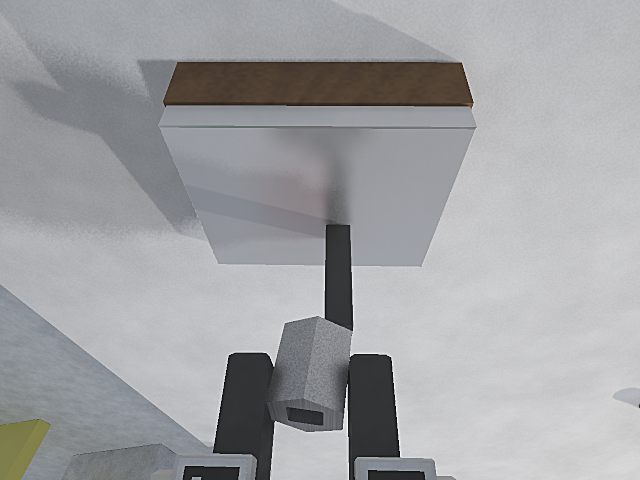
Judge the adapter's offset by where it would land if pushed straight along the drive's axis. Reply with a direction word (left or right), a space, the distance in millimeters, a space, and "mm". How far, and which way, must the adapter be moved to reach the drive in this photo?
right 6.4 mm

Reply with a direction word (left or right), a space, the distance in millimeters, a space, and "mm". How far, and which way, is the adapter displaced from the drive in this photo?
left 6.4 mm

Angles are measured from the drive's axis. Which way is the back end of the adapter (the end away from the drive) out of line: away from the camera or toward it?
Toward it

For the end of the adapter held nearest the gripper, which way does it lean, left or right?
left

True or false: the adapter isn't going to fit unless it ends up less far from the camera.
False
